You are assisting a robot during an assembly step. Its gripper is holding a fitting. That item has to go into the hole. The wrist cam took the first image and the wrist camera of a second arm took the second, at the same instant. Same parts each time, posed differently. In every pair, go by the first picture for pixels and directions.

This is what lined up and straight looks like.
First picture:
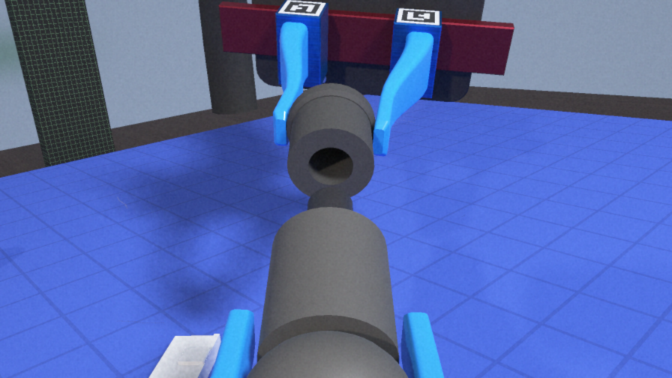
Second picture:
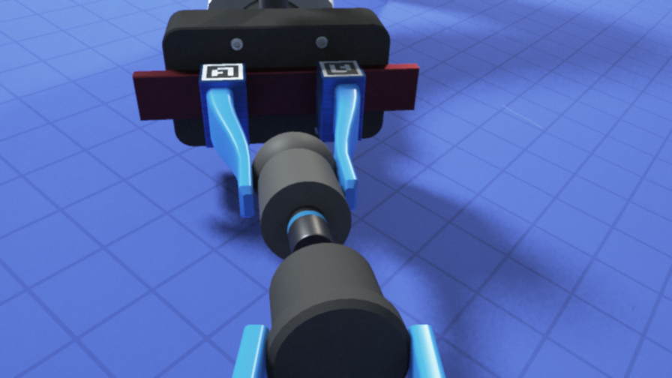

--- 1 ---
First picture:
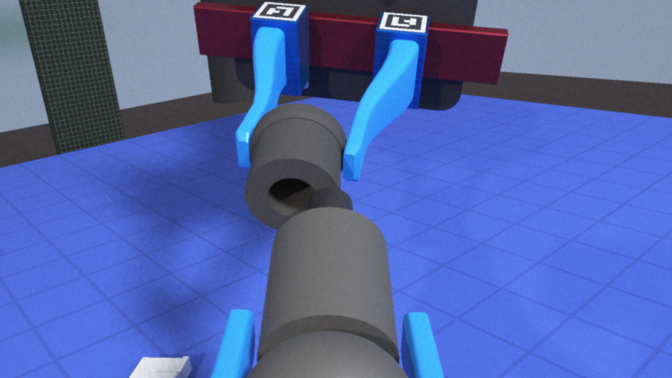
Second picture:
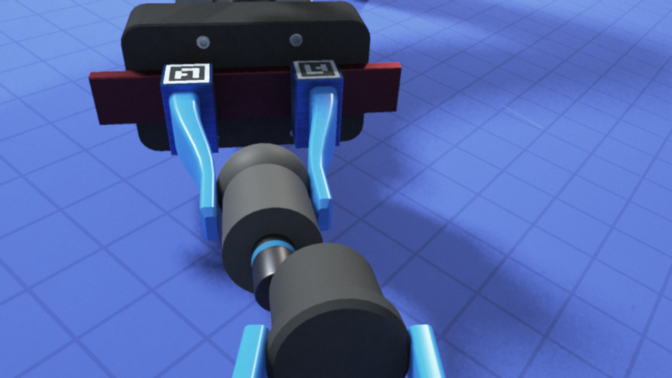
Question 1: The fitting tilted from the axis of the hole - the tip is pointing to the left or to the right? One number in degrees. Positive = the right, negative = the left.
-1

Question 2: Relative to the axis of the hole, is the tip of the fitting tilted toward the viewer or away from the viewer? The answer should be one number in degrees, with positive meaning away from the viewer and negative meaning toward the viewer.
2

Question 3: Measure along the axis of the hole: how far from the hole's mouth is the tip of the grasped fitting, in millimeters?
1 mm

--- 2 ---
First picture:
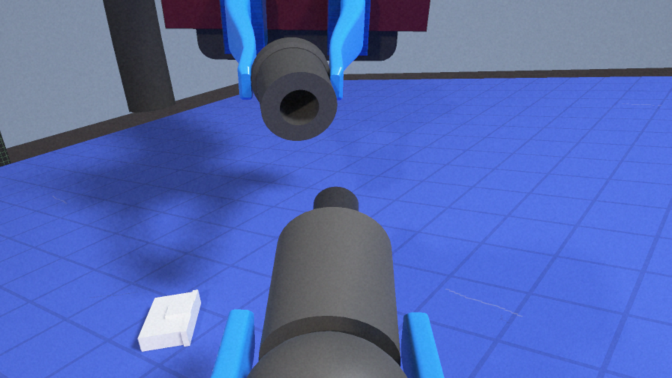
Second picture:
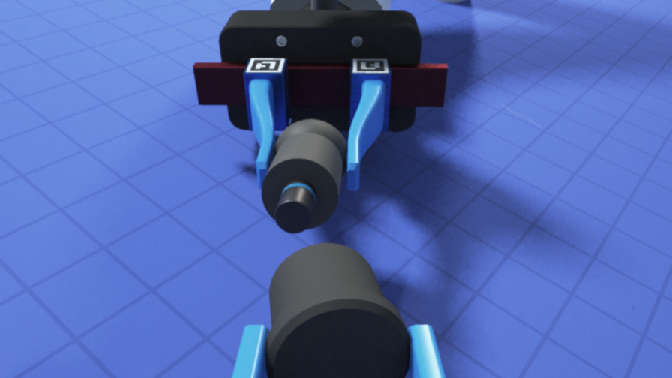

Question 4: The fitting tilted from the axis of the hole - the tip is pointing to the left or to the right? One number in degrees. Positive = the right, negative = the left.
12

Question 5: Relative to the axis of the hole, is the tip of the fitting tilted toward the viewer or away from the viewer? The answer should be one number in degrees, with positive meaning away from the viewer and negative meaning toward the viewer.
3

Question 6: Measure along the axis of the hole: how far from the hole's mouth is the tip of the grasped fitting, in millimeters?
44 mm

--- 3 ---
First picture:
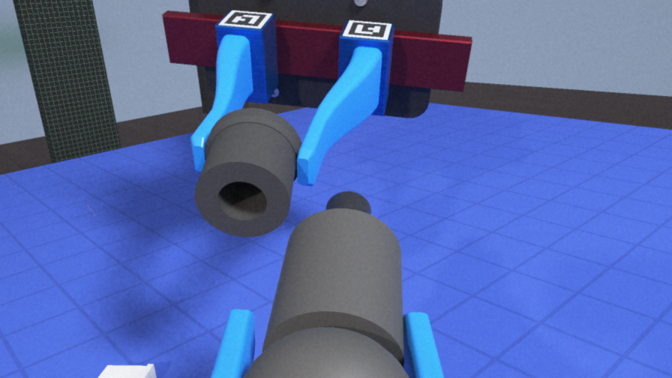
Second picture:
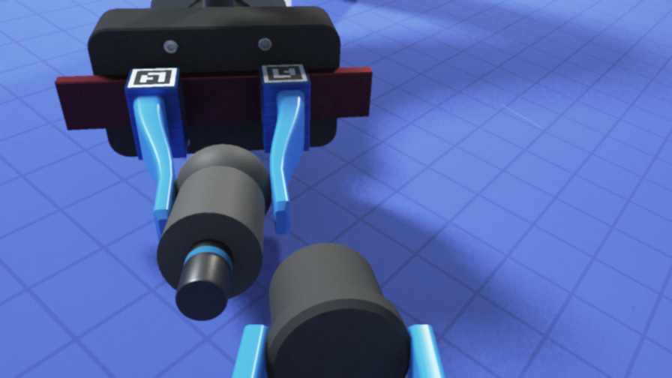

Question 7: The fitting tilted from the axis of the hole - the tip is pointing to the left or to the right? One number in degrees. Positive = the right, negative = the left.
4

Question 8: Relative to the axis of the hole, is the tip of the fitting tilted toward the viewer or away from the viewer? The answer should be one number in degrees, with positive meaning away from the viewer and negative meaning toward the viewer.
2

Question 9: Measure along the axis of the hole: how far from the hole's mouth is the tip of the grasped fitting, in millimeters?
1 mm
